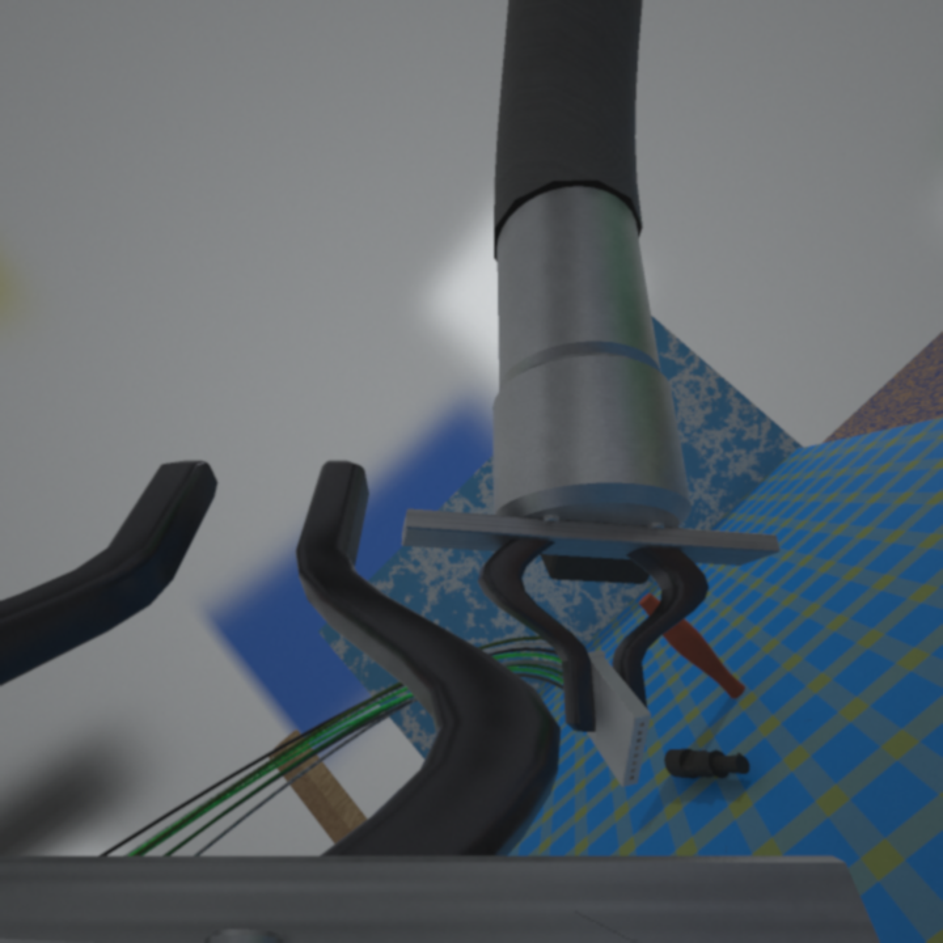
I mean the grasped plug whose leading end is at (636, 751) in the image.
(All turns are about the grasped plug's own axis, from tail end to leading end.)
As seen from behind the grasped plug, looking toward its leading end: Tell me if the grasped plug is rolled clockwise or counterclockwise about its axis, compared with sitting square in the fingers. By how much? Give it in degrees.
Clockwise, 5°
